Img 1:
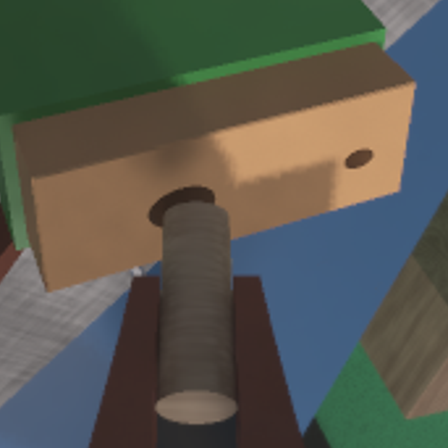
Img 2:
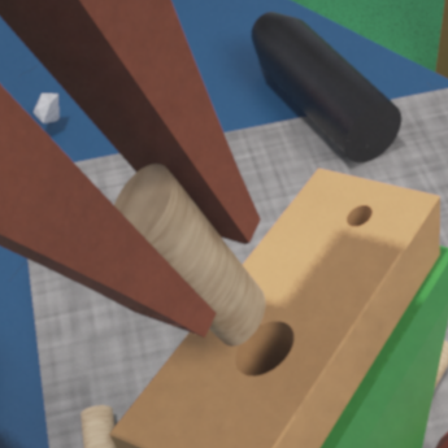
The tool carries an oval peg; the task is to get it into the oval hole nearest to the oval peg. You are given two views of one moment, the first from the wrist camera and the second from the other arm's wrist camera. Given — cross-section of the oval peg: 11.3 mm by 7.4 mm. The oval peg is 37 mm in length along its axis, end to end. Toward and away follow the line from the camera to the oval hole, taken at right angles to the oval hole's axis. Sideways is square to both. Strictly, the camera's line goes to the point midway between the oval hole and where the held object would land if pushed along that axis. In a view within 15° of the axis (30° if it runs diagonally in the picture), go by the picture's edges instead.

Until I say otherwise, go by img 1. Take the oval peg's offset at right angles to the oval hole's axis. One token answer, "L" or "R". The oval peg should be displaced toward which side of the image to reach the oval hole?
L
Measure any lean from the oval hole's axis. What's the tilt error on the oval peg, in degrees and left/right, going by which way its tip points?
21° right
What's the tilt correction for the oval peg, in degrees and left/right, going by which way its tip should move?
21° left
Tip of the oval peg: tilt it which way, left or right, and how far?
21° to the left
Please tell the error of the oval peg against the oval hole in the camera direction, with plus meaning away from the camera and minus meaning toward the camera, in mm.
-3.0 mm
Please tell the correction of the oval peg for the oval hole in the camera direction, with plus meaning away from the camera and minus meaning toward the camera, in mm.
+3.0 mm
